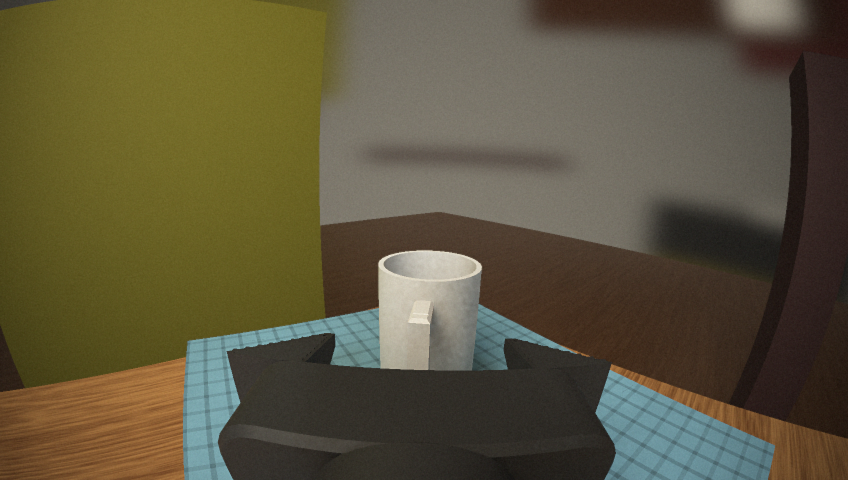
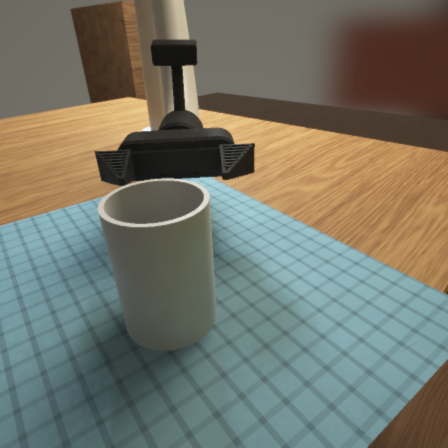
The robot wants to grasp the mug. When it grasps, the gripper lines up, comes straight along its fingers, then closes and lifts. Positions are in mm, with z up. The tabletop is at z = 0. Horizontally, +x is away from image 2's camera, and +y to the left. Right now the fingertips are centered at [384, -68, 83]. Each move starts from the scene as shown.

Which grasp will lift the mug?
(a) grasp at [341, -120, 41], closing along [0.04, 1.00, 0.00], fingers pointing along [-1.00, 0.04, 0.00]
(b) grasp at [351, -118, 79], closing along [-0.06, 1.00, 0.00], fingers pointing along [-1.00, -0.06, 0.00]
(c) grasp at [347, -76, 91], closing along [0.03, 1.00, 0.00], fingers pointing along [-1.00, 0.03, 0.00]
(c)
